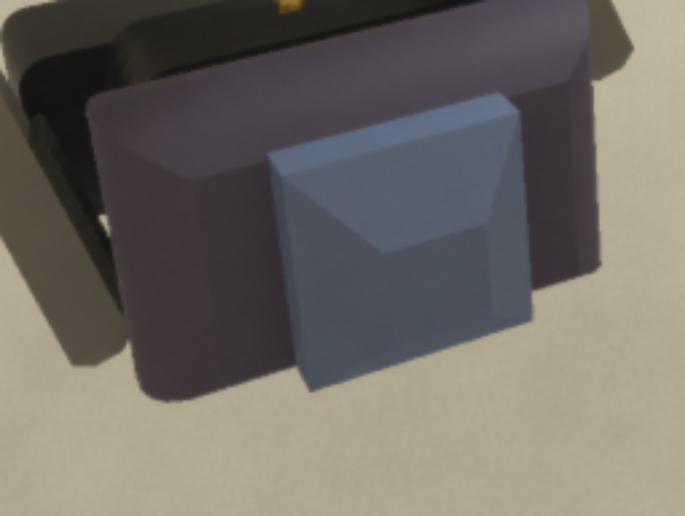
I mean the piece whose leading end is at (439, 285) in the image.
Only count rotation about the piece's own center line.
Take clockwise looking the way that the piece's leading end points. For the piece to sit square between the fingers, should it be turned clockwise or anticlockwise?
Clockwise
